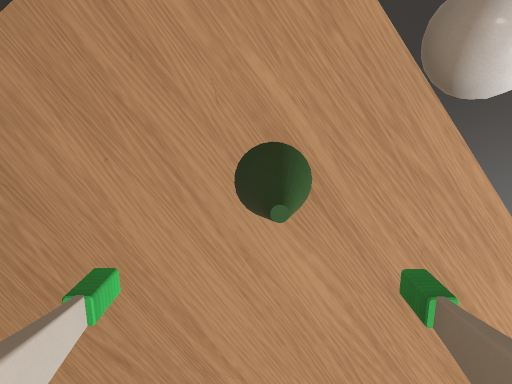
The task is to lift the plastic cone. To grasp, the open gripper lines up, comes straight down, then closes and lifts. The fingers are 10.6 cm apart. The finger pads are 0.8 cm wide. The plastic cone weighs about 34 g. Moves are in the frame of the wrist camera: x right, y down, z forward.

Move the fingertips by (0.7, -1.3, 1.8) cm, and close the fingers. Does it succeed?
No

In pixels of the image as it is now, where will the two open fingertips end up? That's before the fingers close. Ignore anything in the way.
(153, 238) and (398, 239)

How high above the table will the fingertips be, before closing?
4.7 cm

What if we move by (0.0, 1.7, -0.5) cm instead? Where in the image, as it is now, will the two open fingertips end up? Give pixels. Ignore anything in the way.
(114, 330) and (406, 332)
